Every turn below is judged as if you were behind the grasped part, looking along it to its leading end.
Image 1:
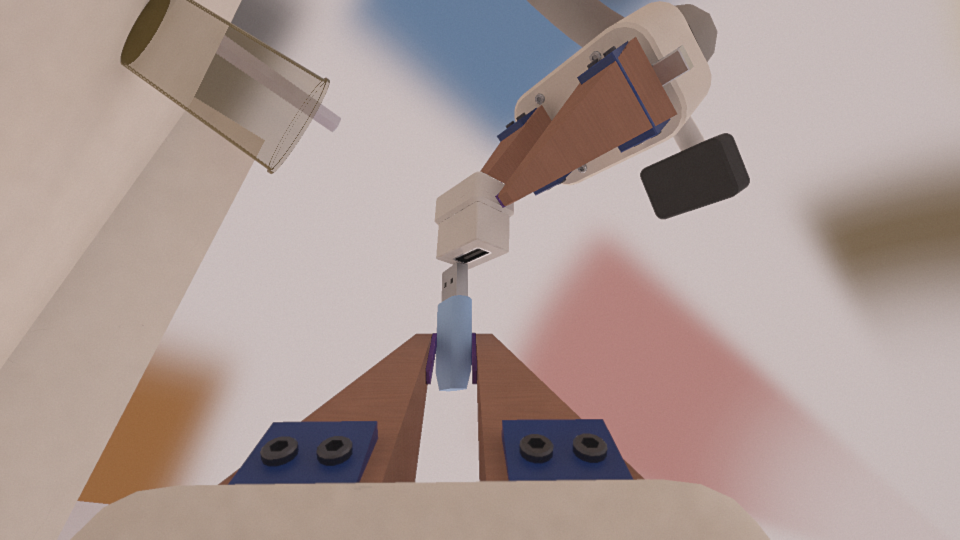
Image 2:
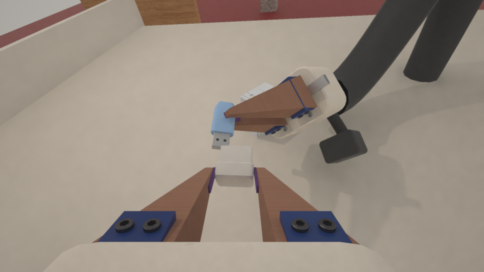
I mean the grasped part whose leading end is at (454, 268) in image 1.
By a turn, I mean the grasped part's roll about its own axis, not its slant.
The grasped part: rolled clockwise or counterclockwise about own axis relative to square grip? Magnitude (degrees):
Clockwise, 27 degrees

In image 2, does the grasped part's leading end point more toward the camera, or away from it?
Toward
